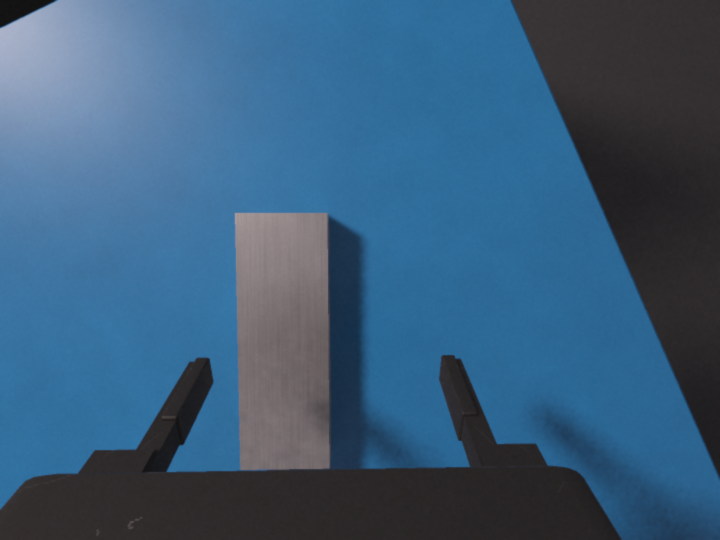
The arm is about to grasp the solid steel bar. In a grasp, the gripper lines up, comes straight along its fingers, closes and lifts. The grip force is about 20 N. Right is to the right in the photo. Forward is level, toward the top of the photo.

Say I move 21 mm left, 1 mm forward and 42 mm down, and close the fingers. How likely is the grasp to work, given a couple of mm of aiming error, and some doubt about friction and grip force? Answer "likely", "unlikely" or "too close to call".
likely
